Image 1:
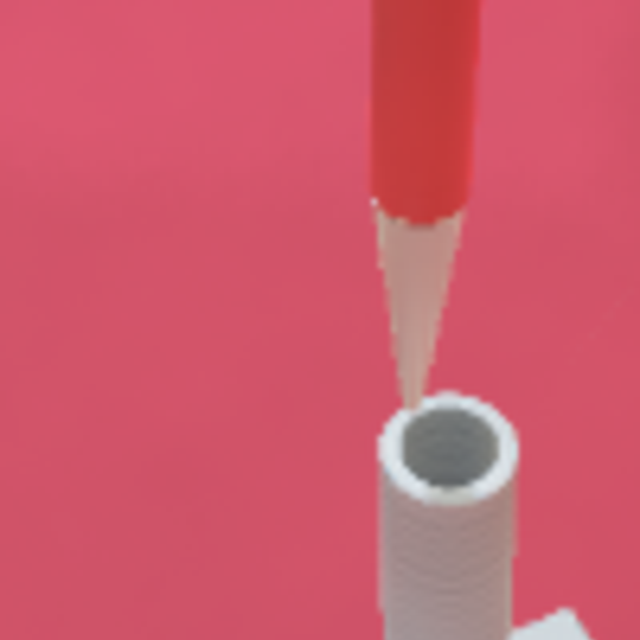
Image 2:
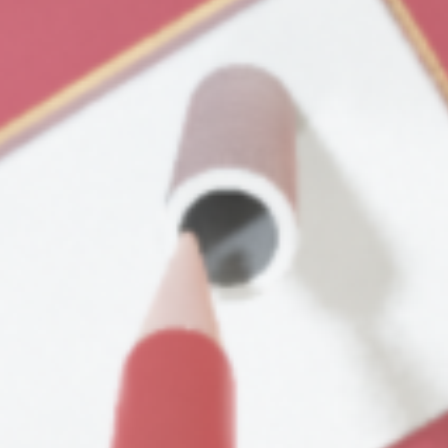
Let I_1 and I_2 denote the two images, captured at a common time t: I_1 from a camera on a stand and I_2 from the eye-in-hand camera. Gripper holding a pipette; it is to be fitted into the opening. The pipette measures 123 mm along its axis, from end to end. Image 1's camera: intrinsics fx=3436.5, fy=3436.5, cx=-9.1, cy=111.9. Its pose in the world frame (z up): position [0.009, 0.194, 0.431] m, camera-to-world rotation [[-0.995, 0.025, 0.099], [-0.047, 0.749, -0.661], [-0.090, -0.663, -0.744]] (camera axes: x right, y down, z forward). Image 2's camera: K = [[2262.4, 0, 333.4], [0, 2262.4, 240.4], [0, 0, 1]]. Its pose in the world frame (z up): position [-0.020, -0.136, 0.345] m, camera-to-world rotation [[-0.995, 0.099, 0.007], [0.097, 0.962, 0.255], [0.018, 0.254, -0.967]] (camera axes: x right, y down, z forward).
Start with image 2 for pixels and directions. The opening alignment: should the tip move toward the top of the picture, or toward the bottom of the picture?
down
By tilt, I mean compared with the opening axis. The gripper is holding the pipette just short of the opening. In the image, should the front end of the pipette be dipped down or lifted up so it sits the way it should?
down
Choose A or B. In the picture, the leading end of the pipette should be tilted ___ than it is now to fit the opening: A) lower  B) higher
A
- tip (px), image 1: (411, 406)
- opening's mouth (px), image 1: (449, 447)
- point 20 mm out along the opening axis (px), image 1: (450, 351)
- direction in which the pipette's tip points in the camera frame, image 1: [0.08, 0.62, 0.78]
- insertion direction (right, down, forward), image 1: [0.09, 0.66, 0.74]
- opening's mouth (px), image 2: (228, 237)
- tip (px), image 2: (187, 241)
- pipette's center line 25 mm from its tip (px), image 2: (182, 310)
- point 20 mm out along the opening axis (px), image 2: (223, 281)
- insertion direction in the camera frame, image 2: [-0.02, -0.25, 0.97]
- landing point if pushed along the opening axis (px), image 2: (189, 228)
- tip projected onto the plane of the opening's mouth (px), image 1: (411, 437)
